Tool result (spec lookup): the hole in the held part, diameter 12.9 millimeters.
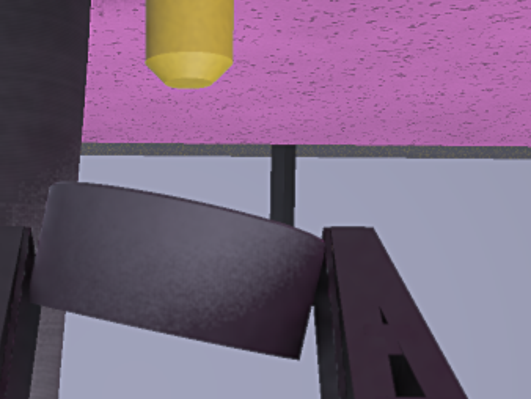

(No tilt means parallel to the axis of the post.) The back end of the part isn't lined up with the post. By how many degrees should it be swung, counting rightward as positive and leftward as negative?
+12°
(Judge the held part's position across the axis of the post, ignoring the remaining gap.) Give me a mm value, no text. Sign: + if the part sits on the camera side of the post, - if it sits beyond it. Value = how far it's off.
-5
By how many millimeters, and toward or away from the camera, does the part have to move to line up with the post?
5 mm toward the camera.
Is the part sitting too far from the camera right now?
Yes
